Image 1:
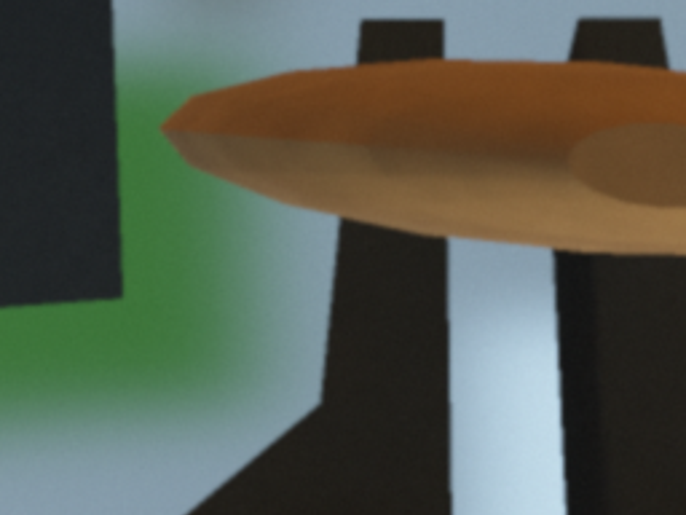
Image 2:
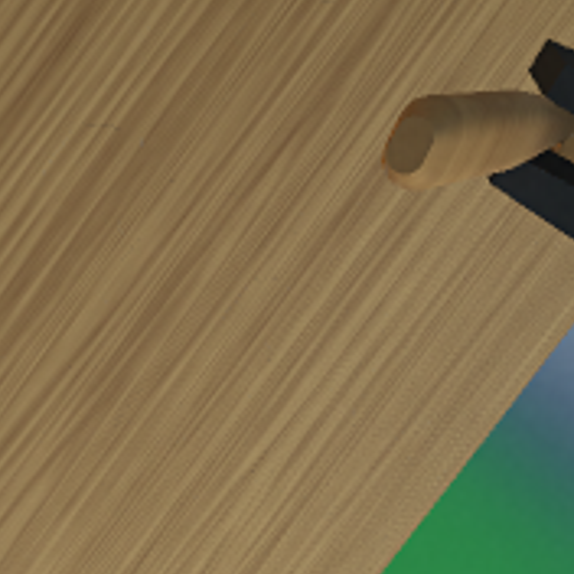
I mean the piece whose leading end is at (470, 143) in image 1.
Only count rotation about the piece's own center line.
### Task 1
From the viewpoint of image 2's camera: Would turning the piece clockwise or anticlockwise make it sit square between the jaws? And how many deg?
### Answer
clockwise, 4°

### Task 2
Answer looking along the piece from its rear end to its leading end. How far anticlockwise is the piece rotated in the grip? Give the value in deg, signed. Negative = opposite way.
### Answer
-4

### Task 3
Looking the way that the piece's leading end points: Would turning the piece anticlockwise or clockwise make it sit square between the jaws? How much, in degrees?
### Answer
anticlockwise, 4°
